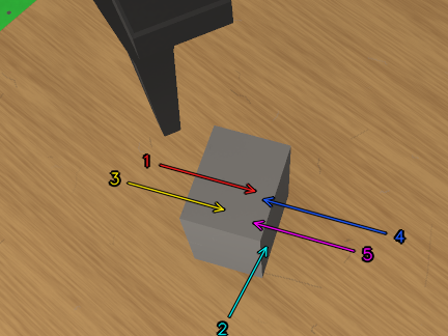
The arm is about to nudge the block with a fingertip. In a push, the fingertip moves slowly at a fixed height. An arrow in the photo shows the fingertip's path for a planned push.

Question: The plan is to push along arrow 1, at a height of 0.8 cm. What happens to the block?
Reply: It slides, and turns clockwise by about 50° (seen from above).
